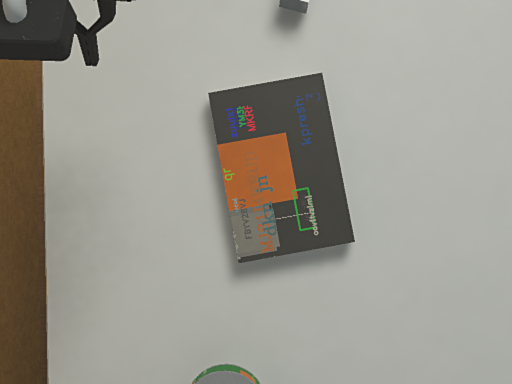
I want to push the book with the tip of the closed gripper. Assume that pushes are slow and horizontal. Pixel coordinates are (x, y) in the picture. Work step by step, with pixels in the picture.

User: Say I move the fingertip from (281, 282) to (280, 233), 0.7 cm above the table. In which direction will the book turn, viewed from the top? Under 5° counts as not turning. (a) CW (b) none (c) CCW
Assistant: Center of mass: (280, 167)
Looking along the push, its line passes 0.2 cm left of the center of mass.
That leaves almost no lever to turn it.
Answer: b
